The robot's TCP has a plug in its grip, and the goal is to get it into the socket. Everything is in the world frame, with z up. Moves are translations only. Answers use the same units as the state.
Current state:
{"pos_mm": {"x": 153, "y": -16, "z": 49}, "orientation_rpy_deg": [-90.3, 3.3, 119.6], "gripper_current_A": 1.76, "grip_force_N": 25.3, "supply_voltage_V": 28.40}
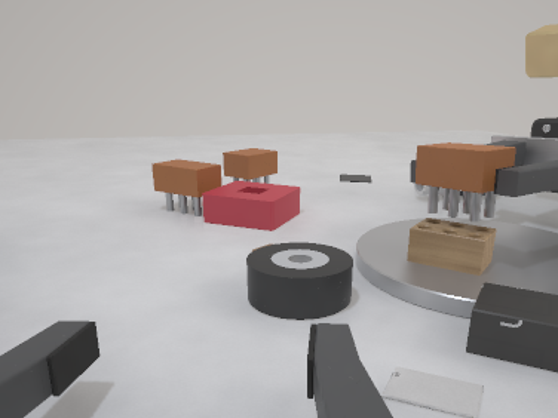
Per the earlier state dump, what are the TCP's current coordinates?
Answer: {"x": 153, "y": -16, "z": 49}
